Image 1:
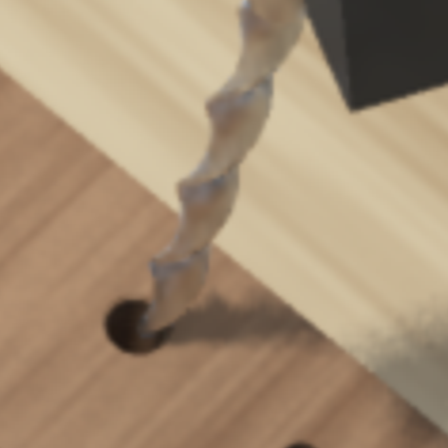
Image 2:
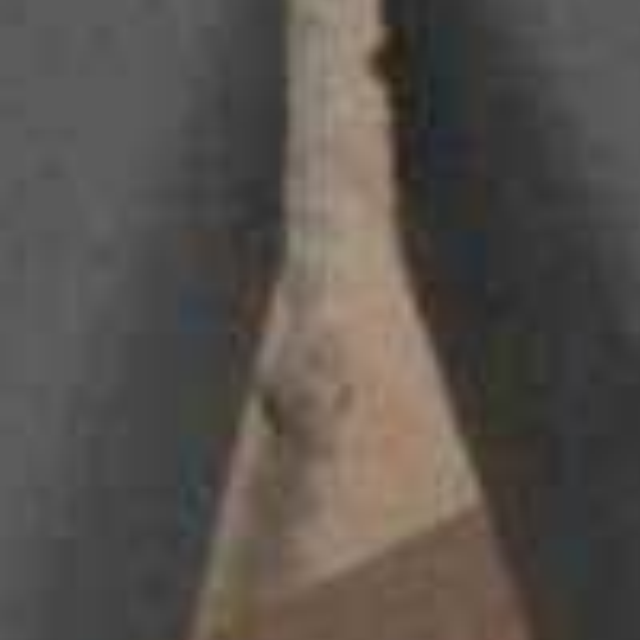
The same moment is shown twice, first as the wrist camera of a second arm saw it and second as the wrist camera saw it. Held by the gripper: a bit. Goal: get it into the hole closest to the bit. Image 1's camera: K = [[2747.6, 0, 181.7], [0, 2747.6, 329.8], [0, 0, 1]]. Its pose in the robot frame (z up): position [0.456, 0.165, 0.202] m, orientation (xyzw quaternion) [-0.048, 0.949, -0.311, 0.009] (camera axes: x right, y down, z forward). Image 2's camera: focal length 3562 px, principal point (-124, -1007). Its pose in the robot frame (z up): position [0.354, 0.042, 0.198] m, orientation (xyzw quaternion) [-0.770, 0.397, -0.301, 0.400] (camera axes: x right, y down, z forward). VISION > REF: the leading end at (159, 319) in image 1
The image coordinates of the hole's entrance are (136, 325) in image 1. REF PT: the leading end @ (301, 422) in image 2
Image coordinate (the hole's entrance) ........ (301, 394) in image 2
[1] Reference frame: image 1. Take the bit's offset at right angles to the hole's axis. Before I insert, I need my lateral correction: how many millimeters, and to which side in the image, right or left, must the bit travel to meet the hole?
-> 1 mm, left
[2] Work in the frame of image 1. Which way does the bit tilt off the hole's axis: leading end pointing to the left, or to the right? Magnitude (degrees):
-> 0°
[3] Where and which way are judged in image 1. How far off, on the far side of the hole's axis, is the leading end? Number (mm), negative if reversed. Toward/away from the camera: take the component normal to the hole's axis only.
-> 1
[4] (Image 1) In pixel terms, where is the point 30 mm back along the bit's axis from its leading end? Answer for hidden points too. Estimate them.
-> (257, 52)
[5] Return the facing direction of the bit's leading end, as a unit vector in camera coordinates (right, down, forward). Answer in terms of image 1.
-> [-0.18, 0.47, 0.87]
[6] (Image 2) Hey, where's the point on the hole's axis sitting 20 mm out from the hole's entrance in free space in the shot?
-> (311, 120)
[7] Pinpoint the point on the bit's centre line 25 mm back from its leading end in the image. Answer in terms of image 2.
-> (314, 73)
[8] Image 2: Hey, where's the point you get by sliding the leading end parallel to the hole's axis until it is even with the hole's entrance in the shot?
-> (301, 424)
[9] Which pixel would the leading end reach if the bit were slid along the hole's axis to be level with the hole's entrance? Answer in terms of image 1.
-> (159, 320)
